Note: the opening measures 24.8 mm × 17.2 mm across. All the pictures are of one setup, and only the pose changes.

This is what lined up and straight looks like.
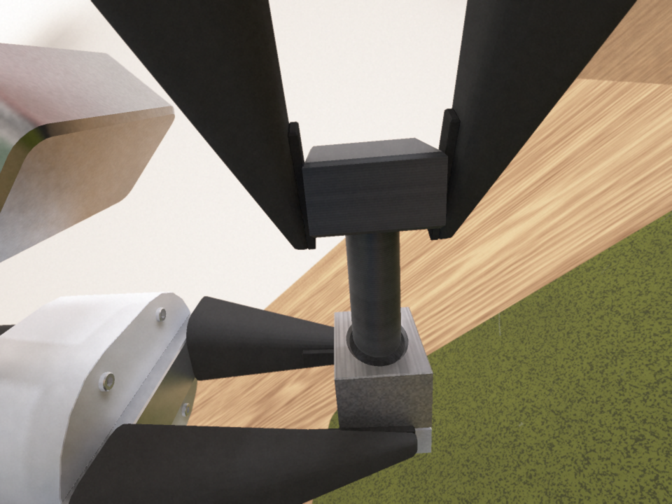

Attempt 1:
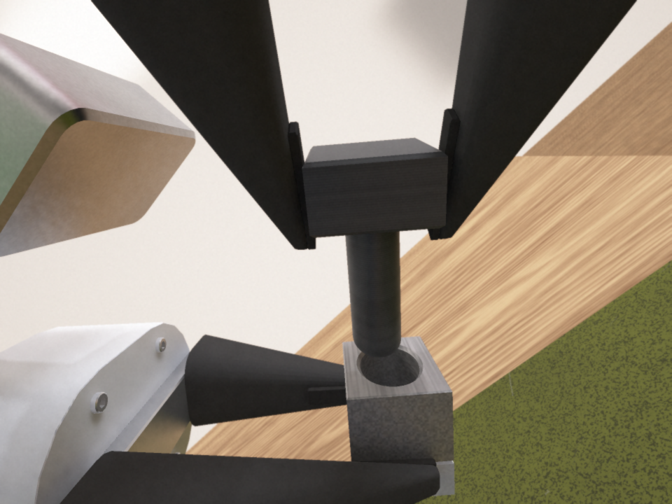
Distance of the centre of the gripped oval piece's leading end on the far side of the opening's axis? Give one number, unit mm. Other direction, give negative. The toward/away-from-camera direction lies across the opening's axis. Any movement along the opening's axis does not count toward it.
+6.5

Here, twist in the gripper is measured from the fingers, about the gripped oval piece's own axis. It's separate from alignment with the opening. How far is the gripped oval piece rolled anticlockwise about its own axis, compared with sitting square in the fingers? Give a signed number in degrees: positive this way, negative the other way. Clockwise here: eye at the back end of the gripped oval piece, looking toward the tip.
0

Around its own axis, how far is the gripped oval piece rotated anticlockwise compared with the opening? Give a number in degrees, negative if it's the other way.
-1

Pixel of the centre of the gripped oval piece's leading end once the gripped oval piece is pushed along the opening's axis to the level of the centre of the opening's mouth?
(377, 352)

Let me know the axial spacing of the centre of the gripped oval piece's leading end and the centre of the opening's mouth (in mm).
6.2 mm

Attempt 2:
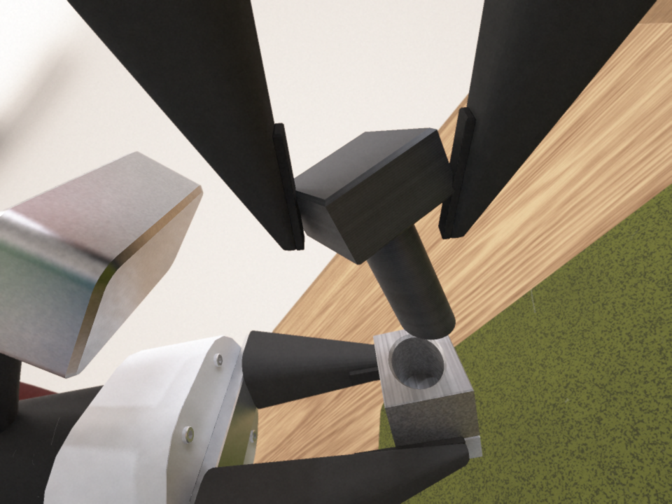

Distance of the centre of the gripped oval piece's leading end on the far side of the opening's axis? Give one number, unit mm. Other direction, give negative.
-0.6

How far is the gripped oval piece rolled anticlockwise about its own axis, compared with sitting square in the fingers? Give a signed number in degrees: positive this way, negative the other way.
+27

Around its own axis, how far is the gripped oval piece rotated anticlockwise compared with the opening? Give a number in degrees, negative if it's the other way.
+26

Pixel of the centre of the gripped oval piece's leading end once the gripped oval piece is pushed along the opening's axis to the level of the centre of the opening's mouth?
(432, 357)

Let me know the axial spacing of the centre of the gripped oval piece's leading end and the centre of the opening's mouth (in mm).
16.7 mm

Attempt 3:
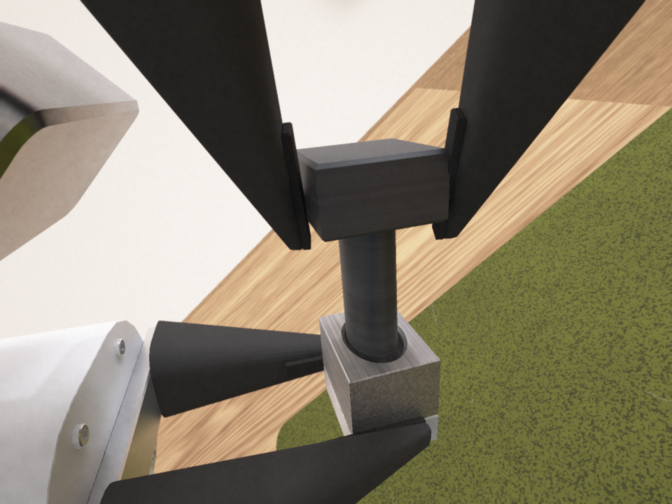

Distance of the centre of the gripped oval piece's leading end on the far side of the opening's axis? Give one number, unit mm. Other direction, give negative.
+0.3

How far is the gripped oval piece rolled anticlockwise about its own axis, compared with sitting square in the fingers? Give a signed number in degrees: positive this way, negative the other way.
+15

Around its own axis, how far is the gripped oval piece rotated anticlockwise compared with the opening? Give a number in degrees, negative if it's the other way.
0

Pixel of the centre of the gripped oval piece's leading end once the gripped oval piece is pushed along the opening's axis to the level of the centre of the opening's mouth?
(371, 335)

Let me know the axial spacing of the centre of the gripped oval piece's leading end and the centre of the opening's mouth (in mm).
0.2 mm

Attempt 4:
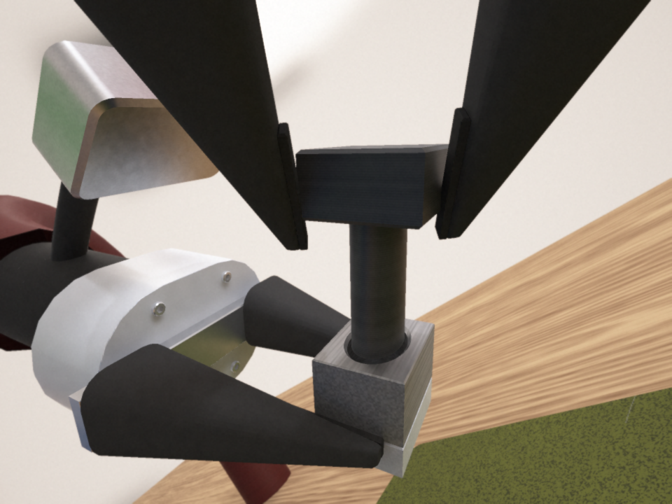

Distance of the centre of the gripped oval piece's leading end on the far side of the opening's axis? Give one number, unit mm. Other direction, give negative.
0.0

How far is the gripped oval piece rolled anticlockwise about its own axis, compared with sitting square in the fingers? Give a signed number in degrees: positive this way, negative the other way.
-26

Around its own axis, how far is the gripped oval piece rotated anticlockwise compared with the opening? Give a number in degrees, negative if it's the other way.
0

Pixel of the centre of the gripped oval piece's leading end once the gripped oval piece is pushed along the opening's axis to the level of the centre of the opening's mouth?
(378, 339)

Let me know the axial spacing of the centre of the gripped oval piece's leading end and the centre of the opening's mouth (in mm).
0.2 mm

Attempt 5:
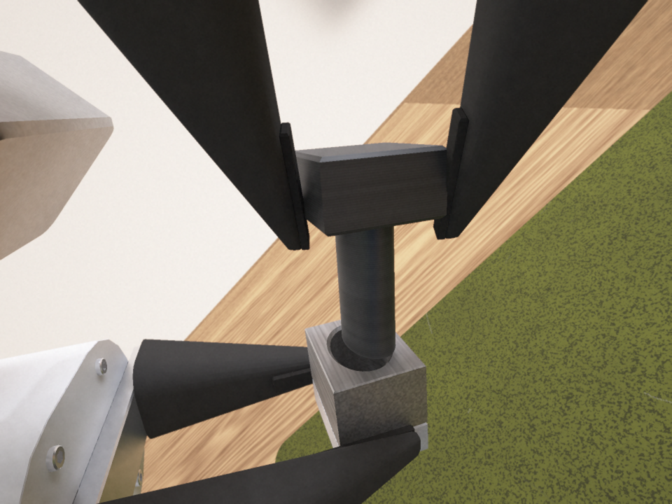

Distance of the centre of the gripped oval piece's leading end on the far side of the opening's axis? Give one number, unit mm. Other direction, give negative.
+0.5

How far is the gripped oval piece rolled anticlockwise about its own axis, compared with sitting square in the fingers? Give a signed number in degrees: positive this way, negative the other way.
+19

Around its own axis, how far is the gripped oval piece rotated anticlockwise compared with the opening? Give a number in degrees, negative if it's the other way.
+2

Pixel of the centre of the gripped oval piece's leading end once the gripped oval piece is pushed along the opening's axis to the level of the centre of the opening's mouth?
(368, 342)

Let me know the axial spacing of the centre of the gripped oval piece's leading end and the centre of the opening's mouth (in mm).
1.7 mm

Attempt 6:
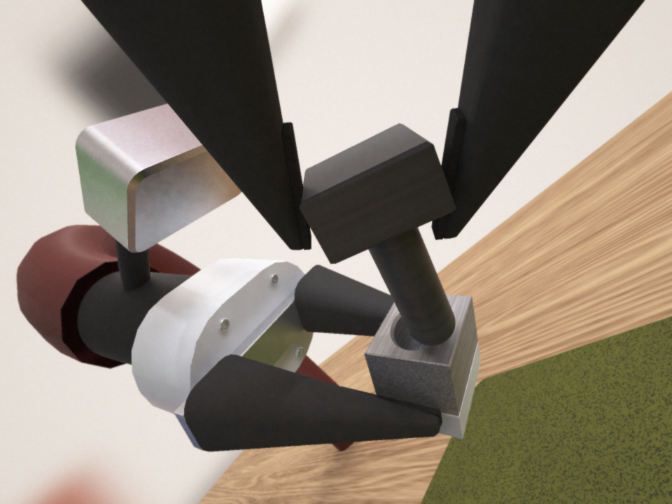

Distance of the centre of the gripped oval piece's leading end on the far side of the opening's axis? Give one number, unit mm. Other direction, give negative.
-4.9

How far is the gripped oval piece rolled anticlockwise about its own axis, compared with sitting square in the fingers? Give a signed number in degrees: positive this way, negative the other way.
+2

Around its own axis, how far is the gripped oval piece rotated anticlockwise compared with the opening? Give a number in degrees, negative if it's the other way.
+30

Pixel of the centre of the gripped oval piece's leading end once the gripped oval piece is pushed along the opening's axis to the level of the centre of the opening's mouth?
(432, 330)

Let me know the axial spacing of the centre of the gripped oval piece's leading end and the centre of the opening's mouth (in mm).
4.1 mm

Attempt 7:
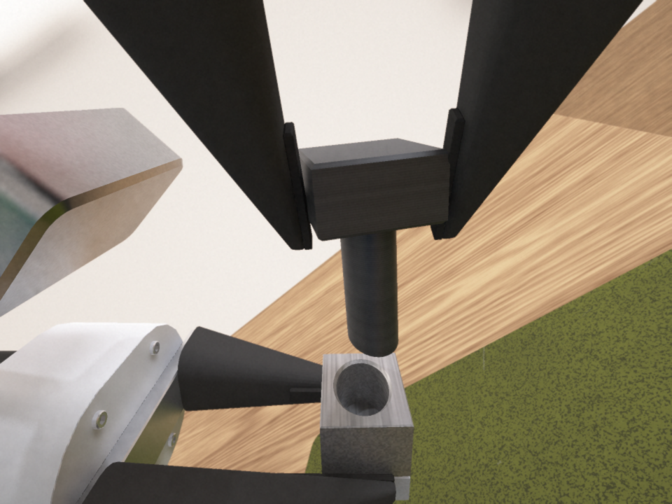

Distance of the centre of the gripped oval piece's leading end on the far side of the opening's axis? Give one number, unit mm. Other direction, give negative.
+1.3

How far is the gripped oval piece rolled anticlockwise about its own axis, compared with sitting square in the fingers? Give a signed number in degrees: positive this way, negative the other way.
+12

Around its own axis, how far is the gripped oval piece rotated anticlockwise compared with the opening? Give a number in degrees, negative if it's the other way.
+12

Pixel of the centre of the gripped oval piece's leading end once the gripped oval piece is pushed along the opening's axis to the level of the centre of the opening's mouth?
(371, 382)

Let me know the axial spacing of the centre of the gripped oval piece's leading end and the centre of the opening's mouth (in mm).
18.4 mm
